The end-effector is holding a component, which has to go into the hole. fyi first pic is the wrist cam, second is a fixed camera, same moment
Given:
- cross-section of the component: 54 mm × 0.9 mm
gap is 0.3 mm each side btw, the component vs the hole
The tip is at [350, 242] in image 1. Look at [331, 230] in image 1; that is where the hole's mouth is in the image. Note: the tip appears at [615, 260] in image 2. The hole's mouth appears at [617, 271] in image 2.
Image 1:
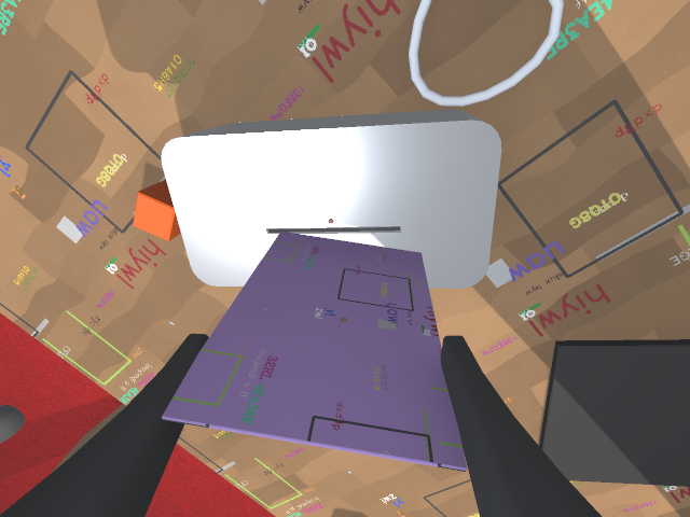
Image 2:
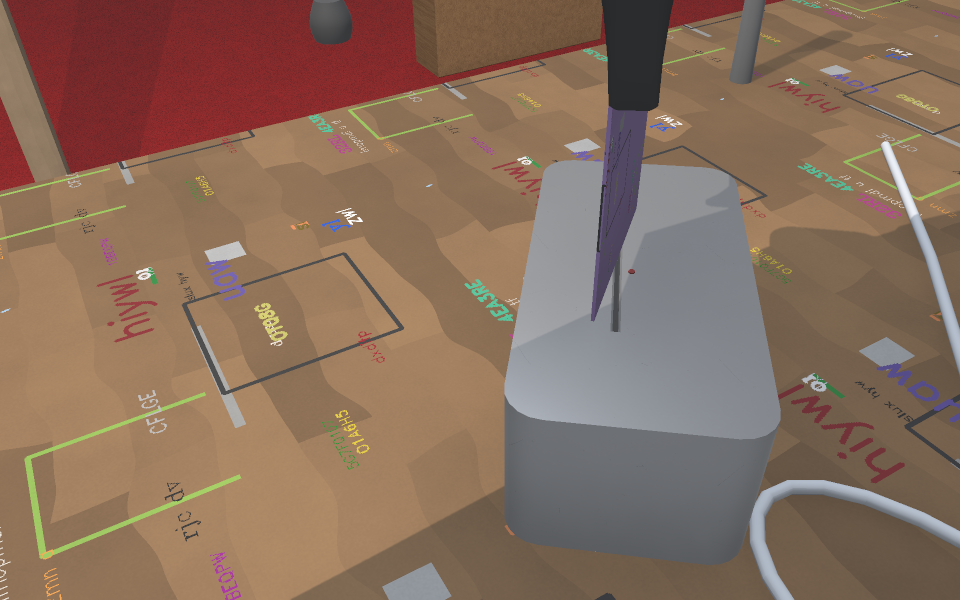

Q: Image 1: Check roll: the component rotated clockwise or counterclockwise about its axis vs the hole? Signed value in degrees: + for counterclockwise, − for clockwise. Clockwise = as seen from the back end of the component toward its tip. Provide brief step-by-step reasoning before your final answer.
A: Across its tip, its midline runs from [284, 232] to [417, 253]
Matched to the hole, that would run from [285, 244] to [418, 240]
So it's rolled about 11° clockwise
Answer: -11

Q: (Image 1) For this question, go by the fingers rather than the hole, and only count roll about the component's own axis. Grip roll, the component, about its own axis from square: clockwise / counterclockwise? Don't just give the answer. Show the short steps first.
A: Across its tip, its midline runs from [284, 232] to [417, 253]
Square in the fingers, that would run from [284, 241] to [418, 244]
So it's rolled about 8° clockwise
Answer: Clockwise

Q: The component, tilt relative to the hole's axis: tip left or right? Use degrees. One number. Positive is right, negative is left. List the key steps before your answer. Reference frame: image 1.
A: Tip at [350, 242]
50 mm back along its center line: [334, 320]
If it were straight, that would be at [327, 319]
The difference has a component of 6.9 px right
At about 3.85 px/mm, that's 6.9 / 3.85 = 1.8 mm
Its back end leans asin(1.8 / 50) = 2° that way, so its tip points left
Answer: -2

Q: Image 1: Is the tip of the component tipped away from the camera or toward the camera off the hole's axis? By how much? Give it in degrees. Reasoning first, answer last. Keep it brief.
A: Tip at [350, 242]
50 mm back along its center line: [334, 320]
If it were straight, that would be at [327, 319]
The difference has a component of 2.0 px toward the camera
At about 3.13 px/mm, that's 2.0 / 3.13 = 0.6 mm
Its back end leans asin(0.6 / 50) = 1° that way, so its tip points away from the camera
Answer: Away, 1°

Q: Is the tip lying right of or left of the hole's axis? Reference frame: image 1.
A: Right
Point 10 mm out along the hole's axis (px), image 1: [327, 240]
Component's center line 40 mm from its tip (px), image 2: [628, 131]
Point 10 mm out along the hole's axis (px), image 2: [620, 242]
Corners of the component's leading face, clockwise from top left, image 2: [632, 210], [635, 211], [595, 318], [591, 317]
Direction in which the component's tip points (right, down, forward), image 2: [0.03, 0.76, 0.64]
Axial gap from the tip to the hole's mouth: 9.9 mm
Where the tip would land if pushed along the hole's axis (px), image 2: [612, 288]
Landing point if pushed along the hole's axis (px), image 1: [353, 232]

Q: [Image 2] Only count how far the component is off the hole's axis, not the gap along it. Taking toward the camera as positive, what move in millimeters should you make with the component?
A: -8.8 mm

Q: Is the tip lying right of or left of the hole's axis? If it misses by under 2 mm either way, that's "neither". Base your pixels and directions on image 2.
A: neither
